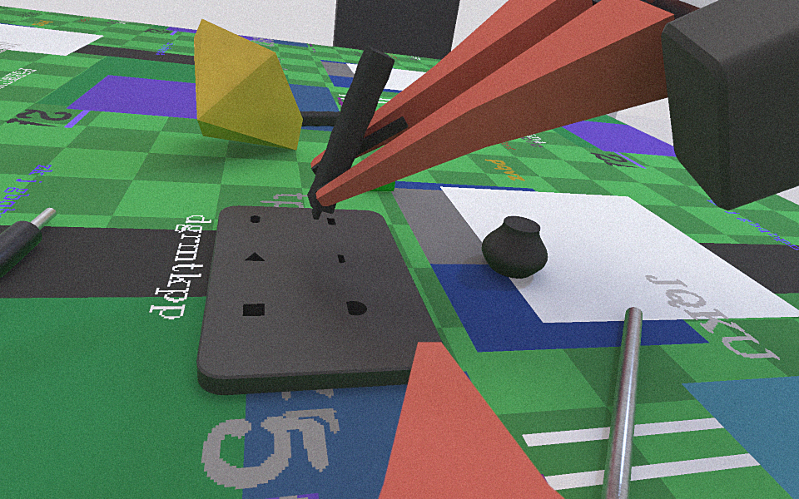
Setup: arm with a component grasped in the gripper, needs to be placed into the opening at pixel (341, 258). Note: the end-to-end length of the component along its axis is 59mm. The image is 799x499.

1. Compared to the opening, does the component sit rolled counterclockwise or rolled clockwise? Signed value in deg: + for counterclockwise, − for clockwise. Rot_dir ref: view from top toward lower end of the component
2
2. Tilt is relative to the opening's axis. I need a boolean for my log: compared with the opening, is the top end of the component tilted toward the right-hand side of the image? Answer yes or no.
yes
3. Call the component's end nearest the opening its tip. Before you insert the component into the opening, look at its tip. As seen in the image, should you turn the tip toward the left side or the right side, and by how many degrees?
The right side, 16 degrees
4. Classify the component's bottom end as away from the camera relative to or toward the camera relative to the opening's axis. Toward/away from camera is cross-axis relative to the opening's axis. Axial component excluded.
Toward
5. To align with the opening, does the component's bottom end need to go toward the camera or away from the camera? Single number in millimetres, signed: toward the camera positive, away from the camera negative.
-2
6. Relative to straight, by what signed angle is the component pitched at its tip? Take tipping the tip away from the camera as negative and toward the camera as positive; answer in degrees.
+3°
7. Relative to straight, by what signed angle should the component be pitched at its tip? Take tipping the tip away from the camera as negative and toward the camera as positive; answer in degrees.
-3°
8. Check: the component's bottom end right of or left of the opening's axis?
Left
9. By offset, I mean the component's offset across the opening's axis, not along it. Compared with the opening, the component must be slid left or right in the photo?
Right
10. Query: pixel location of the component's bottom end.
[315, 216]
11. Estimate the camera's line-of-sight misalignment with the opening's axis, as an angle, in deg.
60°
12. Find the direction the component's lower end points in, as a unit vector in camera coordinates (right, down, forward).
[-0.40, 0.84, 0.37]
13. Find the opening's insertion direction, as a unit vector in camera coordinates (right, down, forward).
[-0.14, 0.87, 0.47]
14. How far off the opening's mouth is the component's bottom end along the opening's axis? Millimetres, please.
17 mm
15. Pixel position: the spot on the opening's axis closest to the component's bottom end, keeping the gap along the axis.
[345, 216]
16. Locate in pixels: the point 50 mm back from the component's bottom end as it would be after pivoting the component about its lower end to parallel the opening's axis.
[326, 69]
